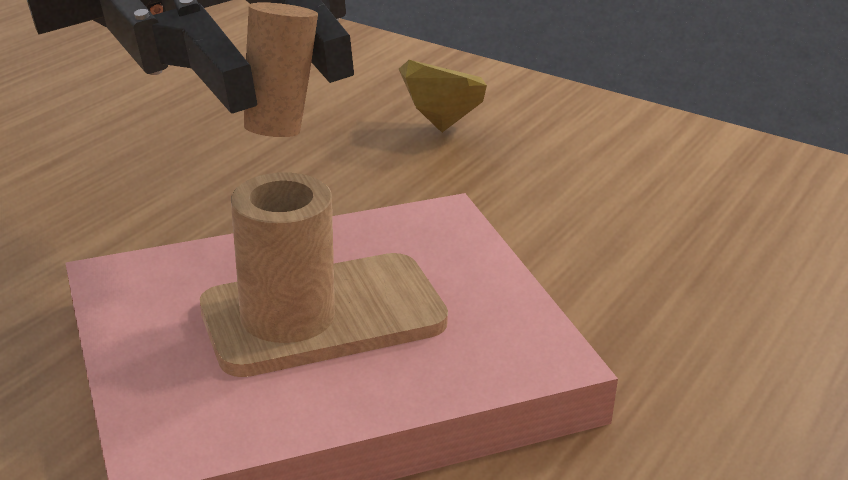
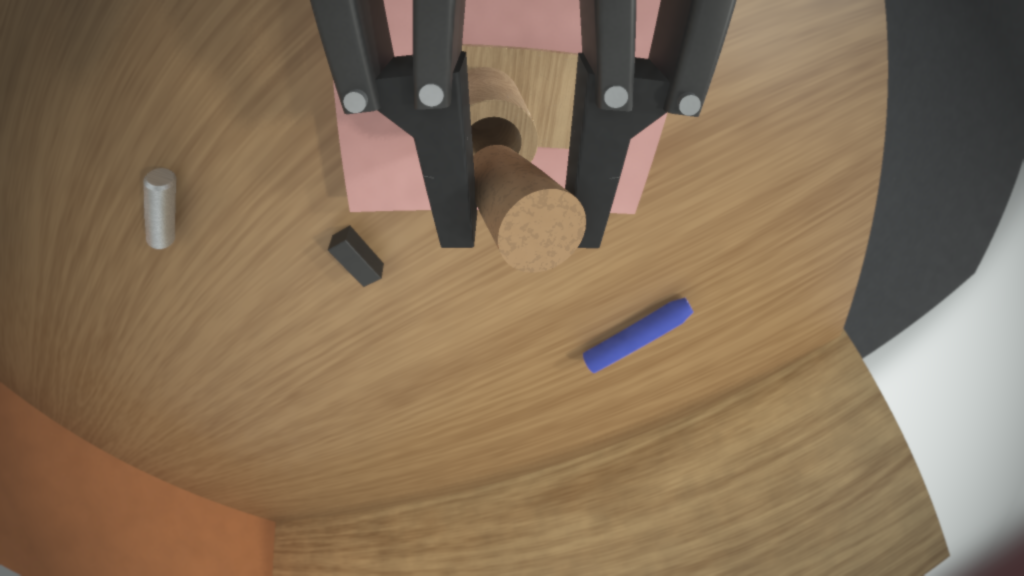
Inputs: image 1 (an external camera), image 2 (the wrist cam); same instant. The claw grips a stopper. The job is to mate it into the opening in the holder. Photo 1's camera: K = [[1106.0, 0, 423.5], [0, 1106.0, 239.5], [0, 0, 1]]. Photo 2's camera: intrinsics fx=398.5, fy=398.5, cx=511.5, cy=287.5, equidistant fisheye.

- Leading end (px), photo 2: (494, 173)
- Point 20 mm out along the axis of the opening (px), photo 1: (278, 141)
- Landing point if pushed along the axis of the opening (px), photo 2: (488, 140)
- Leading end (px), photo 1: (272, 128)
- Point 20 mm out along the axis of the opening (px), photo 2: (498, 170)
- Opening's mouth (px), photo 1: (281, 196)

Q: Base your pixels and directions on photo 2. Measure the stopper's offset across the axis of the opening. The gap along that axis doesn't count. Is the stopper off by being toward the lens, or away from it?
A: Toward the lens, 1.7 mm.
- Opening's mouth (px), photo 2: (492, 143)
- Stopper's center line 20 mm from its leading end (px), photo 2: (516, 200)
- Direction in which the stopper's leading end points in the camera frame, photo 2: [-0.32, -0.58, 0.75]

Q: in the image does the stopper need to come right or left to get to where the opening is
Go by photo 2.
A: right

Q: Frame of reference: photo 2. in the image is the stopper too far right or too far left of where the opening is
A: too far left
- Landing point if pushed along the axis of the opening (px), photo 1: (275, 194)

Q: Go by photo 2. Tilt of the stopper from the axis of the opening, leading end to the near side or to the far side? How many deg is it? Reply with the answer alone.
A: 6° to the far side

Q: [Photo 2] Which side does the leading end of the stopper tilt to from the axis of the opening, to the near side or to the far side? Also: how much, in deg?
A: 6° to the far side

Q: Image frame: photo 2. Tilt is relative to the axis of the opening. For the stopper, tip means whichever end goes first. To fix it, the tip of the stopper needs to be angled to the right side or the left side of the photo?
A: It needs to be angled to the right side.

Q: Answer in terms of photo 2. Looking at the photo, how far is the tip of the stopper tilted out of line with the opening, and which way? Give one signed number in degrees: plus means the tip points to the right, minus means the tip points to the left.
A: -12°

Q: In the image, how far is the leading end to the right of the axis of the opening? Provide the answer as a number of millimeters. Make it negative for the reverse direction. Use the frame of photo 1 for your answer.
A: -1.9

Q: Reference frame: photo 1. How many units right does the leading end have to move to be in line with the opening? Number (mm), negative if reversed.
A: 1.9
